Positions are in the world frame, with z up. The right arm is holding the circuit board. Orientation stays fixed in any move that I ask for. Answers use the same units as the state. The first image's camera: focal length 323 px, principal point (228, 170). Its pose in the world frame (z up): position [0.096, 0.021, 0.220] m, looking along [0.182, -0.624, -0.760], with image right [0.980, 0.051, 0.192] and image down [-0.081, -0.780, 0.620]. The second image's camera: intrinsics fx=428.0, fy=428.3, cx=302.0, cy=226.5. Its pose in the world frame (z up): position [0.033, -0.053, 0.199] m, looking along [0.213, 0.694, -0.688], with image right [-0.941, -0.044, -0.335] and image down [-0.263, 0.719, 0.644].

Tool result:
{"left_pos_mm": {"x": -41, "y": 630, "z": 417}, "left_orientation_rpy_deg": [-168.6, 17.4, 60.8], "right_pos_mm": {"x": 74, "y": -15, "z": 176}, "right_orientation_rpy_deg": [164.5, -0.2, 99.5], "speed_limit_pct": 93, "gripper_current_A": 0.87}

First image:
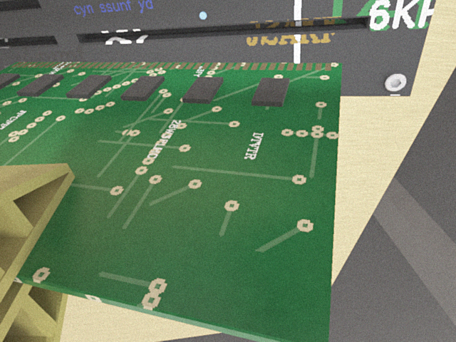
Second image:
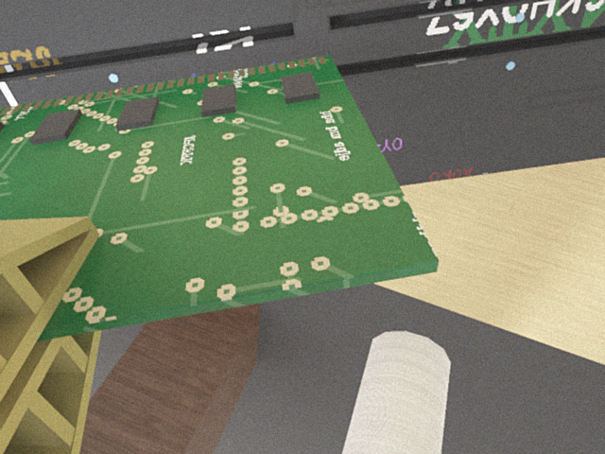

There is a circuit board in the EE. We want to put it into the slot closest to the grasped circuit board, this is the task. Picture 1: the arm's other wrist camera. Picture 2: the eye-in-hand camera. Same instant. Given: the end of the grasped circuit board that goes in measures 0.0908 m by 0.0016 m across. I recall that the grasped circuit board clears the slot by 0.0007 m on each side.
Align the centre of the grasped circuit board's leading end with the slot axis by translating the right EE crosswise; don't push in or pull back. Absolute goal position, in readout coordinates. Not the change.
{"x": 80, "y": -14, "z": 179}

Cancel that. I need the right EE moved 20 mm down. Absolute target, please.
{"x": 74, "y": -15, "z": 156}
